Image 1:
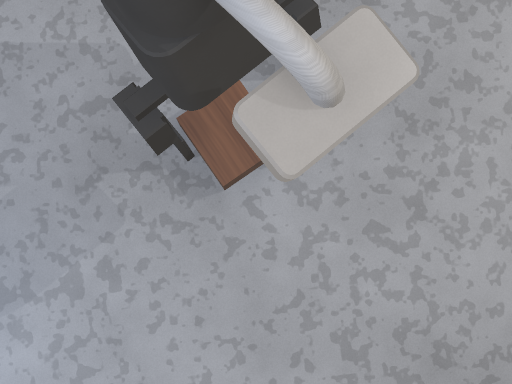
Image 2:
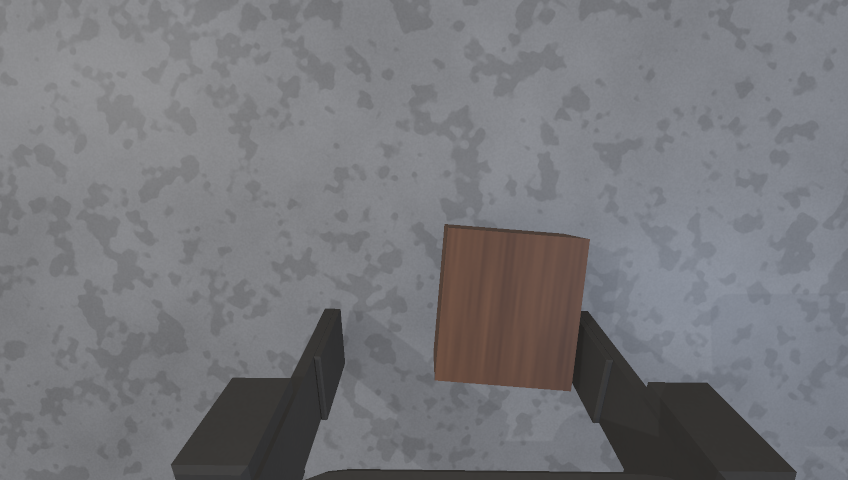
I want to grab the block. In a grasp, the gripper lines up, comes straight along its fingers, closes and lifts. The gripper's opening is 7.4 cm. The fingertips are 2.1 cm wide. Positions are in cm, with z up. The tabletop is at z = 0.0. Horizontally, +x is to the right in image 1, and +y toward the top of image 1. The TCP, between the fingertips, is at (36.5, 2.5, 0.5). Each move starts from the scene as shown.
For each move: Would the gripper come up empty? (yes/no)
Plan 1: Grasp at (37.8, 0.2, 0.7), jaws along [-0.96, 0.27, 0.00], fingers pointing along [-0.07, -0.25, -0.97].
yes
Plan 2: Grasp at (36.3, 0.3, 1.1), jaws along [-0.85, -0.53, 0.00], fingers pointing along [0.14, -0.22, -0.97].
no
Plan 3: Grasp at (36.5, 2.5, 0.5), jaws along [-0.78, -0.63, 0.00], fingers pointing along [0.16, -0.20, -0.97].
no
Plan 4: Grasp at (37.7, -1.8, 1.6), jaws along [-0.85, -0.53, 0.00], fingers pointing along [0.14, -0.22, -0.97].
no
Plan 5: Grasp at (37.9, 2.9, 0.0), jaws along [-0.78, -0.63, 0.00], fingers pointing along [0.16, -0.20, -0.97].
yes
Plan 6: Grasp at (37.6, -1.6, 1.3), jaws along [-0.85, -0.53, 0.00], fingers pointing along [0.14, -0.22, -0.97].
no
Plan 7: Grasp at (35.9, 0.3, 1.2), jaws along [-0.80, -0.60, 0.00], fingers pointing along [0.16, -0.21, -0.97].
no
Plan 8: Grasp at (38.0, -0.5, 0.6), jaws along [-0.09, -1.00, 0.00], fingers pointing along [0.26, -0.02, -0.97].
yes
